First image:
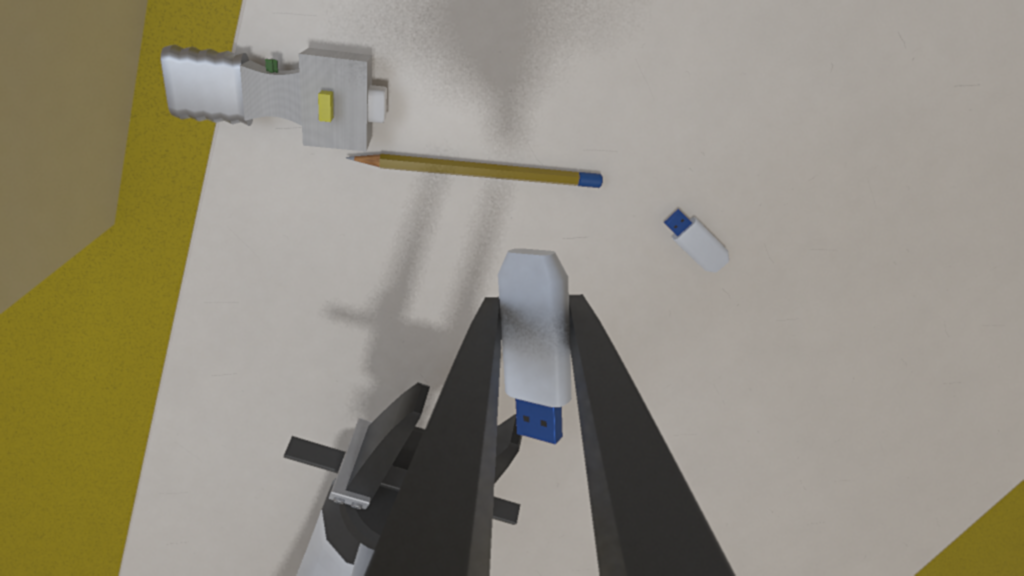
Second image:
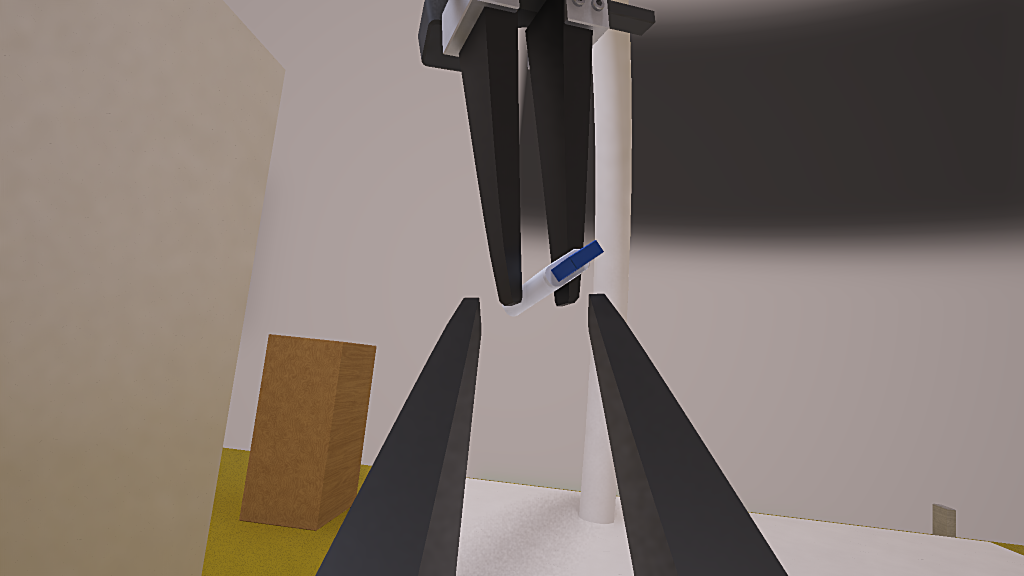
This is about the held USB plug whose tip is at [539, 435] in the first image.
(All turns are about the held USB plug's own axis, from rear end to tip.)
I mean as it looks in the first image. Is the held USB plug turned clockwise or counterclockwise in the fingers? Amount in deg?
Clockwise, 30°
